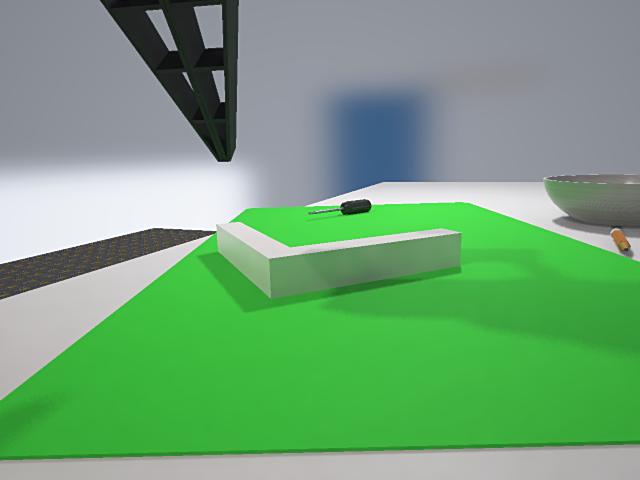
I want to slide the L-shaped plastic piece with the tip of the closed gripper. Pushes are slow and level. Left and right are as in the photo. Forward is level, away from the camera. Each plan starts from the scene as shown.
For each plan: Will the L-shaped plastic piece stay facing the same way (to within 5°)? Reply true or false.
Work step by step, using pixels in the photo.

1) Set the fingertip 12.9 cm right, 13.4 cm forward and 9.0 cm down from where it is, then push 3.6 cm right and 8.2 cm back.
Center of mass: (308, 254)
Path: (400, 247) to (469, 270)
Looking along the push, its line passes 9.9 cm left of the center of mass.
Pushing on the left turns it clockwise.
Answer: false

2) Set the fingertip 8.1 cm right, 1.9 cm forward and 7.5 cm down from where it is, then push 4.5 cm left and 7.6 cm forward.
Center of mass: (308, 254)
Path: (360, 265) to (299, 243)
The line of the push goes through the center of mass.
That leaves almost no lever to turn it.
Answer: true

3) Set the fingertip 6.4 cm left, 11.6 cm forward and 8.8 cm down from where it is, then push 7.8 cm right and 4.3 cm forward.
Center of mass: (308, 254)
Path: (190, 255) to (281, 243)
Looking along the push, its line passes 8.2 cm left of the center of mass.
Pushing on the left turns it clockwise.
Answer: false

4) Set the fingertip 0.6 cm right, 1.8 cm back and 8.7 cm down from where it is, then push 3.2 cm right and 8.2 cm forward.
Center of mass: (308, 254)
Path: (241, 304) to (300, 266)
Looking along the push, its line passes 0.1 cm right of the center of mass.
That leaves almost no lever to turn it.
Answer: true

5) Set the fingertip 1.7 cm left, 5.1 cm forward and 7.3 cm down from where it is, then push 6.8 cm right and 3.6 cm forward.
Center of mass: (308, 254)
Path: (225, 254) to (317, 241)
The line of the push goes through the center of mass.
That leaves almost no lever to turn it.
Answer: true
